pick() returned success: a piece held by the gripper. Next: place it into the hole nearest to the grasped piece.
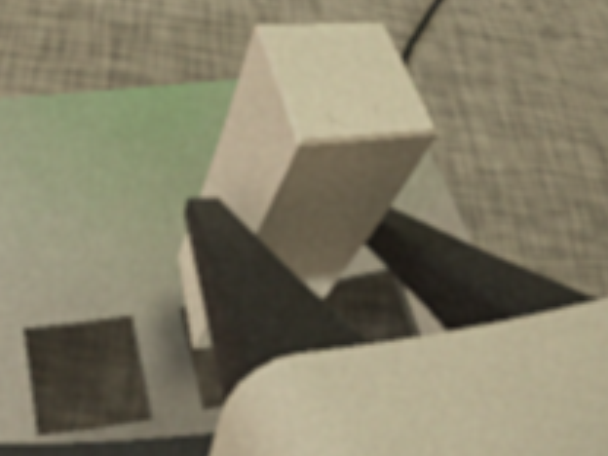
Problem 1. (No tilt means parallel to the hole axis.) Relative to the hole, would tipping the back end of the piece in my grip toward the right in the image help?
Yes

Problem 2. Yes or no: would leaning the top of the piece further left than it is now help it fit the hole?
no

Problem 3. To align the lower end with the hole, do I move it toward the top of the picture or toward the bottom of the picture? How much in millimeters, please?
7.9 mm down

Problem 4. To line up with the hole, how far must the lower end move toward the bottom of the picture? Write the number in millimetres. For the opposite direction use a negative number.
+7.9

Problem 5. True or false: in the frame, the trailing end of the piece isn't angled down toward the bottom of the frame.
True

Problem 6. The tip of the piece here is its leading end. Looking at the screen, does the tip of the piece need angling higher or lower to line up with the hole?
Higher

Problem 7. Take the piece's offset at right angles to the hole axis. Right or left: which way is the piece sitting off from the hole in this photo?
left

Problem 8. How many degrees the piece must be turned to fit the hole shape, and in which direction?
5° counterclockwise

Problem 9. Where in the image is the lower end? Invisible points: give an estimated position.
(234, 297)

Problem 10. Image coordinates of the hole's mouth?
(242, 348)

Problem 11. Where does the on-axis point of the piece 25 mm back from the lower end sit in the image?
(265, 240)

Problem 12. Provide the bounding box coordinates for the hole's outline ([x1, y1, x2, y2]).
[179, 291, 303, 410]

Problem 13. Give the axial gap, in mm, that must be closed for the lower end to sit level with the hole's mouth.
13.8 mm

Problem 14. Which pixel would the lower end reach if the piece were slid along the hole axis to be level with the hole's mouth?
(216, 320)

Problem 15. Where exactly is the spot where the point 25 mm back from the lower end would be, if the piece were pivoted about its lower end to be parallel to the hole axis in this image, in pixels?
(273, 245)
